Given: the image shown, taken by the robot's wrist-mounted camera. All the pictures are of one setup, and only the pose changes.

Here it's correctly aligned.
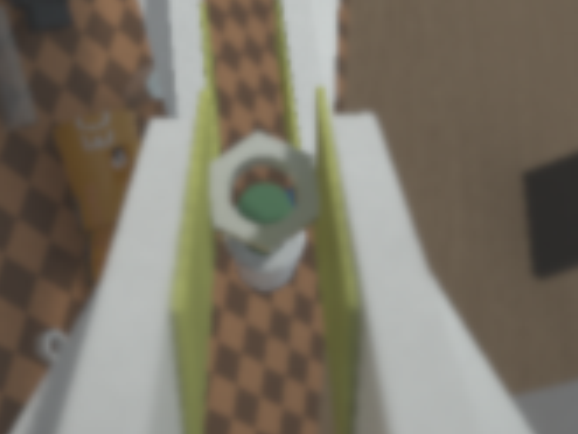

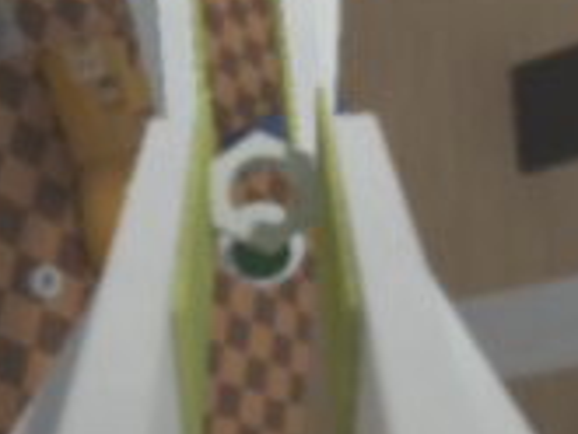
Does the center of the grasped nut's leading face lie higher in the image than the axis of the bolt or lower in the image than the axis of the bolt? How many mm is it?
Higher, 5 mm
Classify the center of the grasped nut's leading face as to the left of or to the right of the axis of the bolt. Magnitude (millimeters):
0 mm
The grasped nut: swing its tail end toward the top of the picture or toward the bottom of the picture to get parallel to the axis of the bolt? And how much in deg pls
Down, 8°

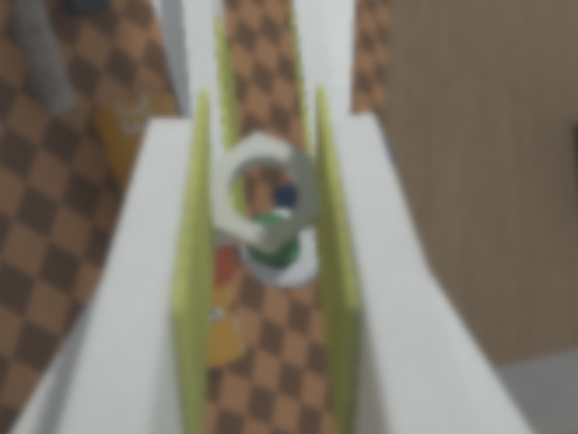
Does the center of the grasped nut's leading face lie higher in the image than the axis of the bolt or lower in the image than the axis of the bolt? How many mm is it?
Higher, 3 mm
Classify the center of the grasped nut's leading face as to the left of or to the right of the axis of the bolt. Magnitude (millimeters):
0 mm
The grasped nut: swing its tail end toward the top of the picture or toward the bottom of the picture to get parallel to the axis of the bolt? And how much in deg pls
Down, 3°
